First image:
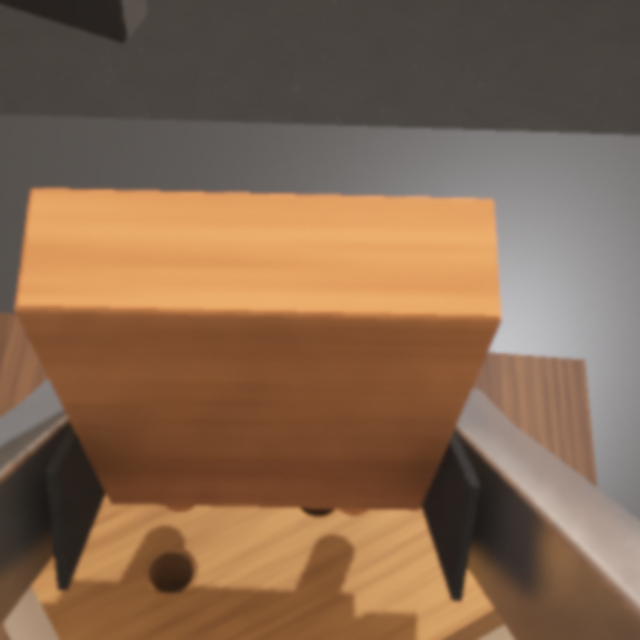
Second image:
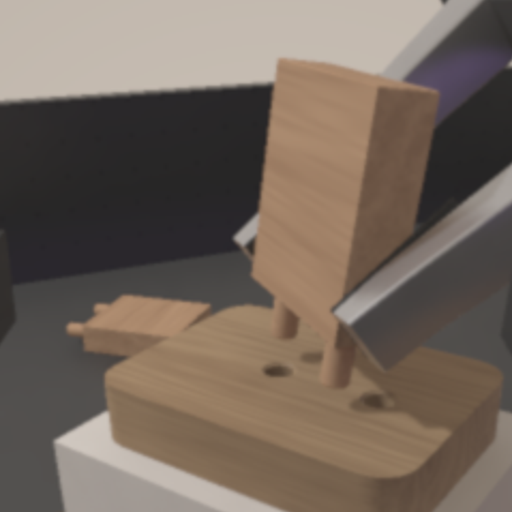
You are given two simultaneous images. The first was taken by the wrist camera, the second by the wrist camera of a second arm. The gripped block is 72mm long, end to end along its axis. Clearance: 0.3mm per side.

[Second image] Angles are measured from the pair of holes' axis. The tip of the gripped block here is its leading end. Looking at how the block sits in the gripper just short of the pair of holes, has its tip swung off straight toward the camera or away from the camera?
Its tip has swung 2.4° toward the camera.
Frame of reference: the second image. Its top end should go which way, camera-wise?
Toward the camera.
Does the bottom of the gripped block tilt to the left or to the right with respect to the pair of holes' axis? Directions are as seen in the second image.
left
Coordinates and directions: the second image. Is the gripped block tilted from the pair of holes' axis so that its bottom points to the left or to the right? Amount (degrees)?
7.9 degrees left
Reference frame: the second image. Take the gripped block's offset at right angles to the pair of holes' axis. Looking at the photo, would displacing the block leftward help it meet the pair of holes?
No
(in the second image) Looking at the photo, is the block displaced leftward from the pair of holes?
Yes
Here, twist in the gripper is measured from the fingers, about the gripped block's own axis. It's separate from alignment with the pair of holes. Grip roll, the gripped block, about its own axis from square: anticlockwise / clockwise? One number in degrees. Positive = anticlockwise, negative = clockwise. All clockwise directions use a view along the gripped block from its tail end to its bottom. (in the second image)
0.1
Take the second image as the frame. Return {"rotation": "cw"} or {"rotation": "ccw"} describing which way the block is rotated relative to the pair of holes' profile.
{"rotation": "cw"}
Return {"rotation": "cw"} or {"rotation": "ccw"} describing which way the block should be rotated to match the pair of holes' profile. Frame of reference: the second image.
{"rotation": "ccw"}
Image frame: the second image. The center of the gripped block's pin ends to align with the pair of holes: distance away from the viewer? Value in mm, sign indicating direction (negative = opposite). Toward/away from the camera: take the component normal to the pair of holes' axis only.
-1
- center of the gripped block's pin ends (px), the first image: (267, 495)
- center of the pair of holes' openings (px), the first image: (246, 532)
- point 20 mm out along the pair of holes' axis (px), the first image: (245, 478)
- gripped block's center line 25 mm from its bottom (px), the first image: (265, 438)
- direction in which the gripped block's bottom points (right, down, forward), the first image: [-0.01, 0.32, 0.95]
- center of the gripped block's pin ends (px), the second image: (307, 358)
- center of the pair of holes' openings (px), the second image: (327, 383)
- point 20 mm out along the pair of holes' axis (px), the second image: (328, 314)
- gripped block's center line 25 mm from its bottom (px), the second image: (321, 268)
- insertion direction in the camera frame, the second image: [0.01, 0.89, 0.45]
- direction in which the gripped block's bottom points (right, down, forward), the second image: [-0.13, 0.90, 0.42]
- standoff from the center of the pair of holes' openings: 7 mm
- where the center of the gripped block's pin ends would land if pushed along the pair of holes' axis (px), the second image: (307, 380)
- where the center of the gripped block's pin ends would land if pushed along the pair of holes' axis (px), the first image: (266, 513)
